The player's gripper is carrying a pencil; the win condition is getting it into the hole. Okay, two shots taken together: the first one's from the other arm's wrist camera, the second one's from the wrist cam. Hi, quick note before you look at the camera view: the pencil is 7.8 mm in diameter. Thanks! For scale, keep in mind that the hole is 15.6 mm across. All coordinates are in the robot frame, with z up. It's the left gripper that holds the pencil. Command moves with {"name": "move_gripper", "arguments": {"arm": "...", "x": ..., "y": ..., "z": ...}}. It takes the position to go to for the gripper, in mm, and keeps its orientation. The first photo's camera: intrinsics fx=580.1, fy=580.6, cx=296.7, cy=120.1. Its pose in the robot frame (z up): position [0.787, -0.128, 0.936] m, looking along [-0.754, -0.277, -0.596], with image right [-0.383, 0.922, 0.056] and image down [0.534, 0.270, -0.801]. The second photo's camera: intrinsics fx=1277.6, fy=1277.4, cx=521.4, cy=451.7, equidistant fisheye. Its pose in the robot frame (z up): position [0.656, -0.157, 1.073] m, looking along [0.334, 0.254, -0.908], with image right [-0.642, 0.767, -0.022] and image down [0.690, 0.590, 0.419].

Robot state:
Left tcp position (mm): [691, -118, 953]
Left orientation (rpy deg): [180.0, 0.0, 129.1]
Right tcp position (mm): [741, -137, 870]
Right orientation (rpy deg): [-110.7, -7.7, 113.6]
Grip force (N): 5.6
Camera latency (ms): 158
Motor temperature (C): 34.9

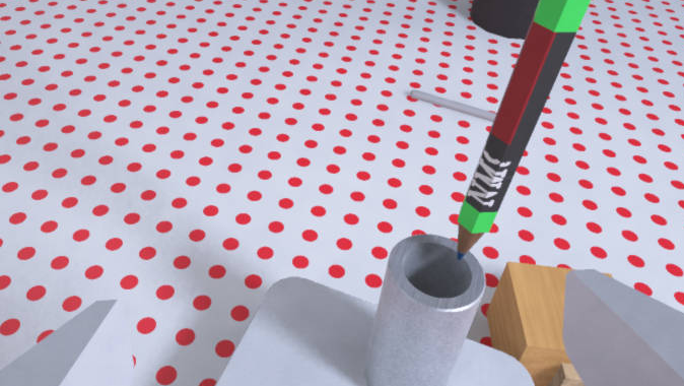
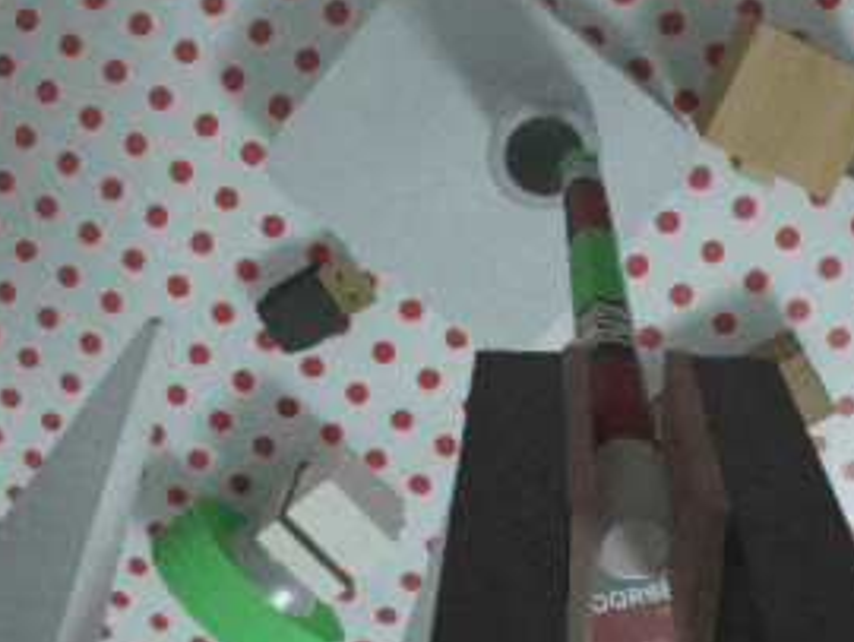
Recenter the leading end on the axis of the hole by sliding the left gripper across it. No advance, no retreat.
{"name": "move_gripper", "arguments": {"arm": "left", "x": 696, "y": -122, "z": 953}}
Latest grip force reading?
5.6 N
